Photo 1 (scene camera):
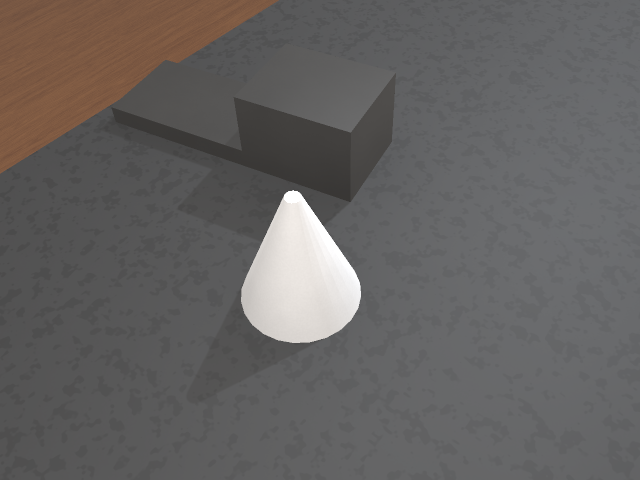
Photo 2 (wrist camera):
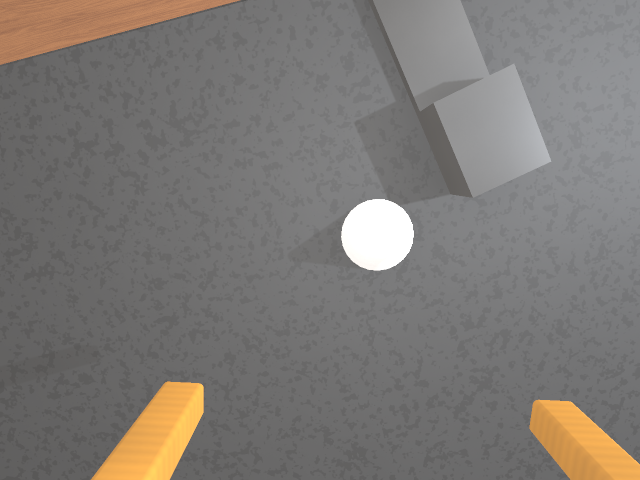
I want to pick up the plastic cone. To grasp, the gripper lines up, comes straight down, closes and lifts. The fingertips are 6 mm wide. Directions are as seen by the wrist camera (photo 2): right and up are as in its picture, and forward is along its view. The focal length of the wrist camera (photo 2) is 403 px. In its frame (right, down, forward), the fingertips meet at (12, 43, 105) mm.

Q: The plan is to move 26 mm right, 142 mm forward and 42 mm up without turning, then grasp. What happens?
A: It's held firmly, and lifts cleanly.
